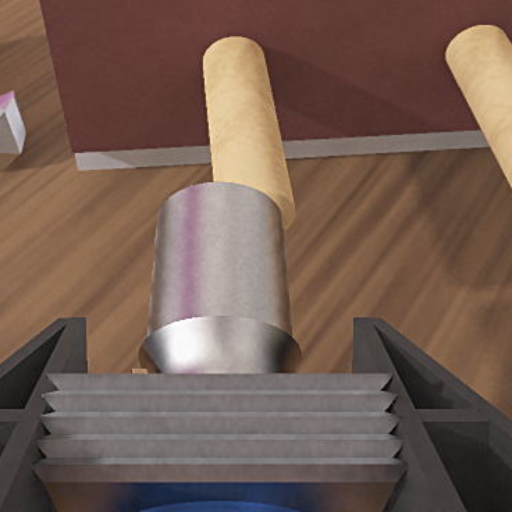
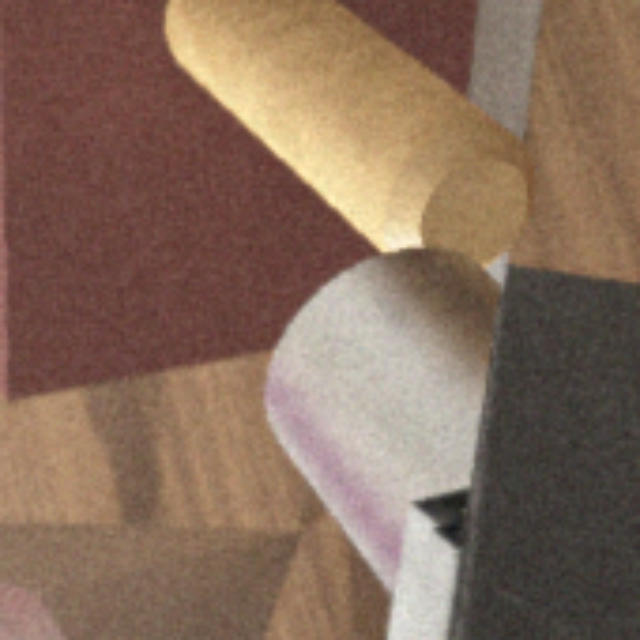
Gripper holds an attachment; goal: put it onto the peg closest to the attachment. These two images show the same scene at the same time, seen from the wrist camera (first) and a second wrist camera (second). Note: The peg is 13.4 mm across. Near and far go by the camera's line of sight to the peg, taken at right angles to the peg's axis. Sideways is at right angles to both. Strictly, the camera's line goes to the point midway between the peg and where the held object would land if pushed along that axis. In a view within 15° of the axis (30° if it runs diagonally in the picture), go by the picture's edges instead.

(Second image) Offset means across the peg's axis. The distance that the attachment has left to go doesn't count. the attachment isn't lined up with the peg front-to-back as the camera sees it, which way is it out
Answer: forward, toward the camera
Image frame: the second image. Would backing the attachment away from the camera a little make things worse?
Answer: No
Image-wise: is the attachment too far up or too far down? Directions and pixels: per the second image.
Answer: Too far down
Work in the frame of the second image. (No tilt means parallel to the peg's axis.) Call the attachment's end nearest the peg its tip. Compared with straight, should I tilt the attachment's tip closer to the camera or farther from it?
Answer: Farther from the camera.
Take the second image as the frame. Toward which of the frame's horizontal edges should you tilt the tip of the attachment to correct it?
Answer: Toward the bottom edge
